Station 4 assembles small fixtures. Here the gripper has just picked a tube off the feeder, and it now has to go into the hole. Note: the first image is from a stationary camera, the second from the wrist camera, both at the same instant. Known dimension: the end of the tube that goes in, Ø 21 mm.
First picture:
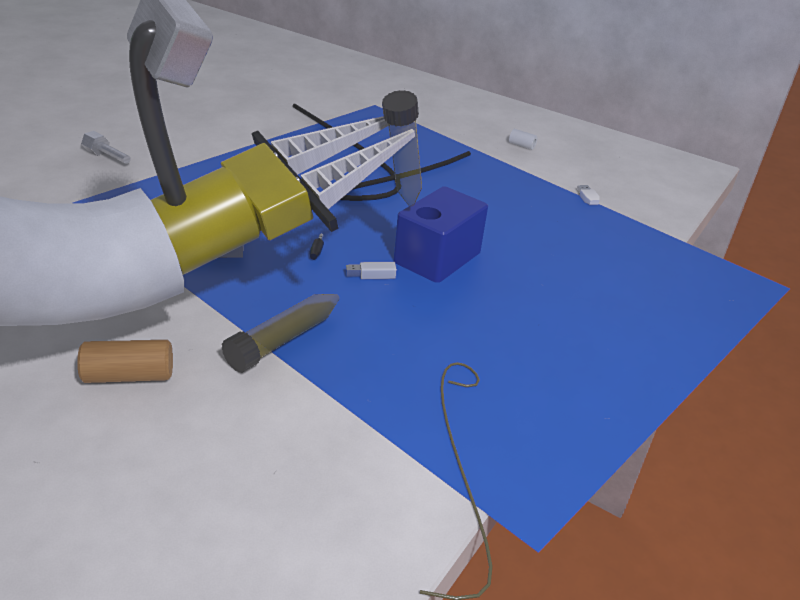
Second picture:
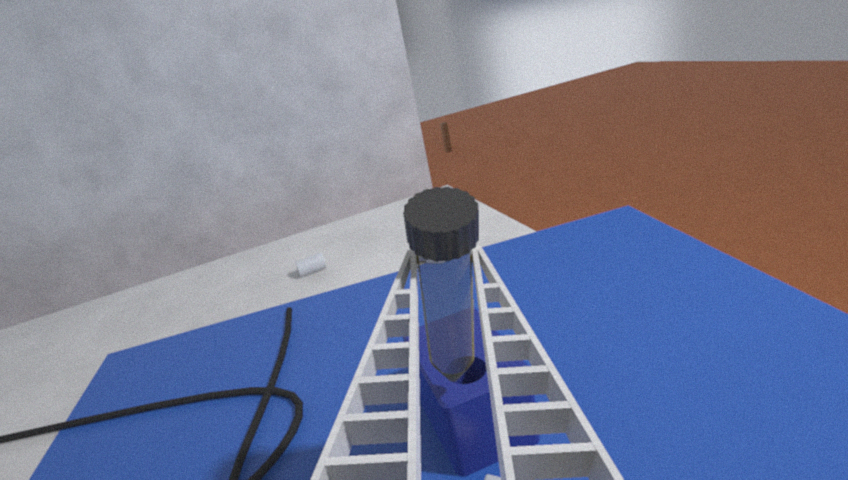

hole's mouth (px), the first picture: (428, 213)
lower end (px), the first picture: (411, 204)
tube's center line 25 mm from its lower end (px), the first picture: (408, 181)
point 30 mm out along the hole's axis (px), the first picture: (432, 181)
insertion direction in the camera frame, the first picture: [-0.08, 0.81, 0.59]
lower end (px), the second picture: (453, 377)
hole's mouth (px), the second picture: (466, 369)
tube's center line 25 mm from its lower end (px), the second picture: (450, 345)
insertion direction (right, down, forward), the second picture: [0.19, 0.89, 0.41]
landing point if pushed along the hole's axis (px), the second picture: (456, 391)
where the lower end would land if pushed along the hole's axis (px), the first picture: (410, 213)
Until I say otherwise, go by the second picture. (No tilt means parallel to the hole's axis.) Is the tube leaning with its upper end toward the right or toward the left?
Its upper end is leaning toward the right.
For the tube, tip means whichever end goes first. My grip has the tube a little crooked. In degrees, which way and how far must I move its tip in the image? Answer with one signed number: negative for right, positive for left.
-5°
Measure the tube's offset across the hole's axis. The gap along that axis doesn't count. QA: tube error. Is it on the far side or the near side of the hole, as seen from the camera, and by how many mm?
Near side, 14.2 mm
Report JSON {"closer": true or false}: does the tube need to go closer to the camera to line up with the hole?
{"closer": false}
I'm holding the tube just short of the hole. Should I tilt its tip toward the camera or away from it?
Toward the camera.
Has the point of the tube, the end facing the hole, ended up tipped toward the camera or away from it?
Away from it
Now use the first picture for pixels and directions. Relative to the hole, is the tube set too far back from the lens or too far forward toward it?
Too far forward toward the lens, 4.3 mm.
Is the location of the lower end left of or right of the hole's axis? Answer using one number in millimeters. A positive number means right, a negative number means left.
-15.3
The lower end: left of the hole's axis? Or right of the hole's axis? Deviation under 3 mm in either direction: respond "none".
left
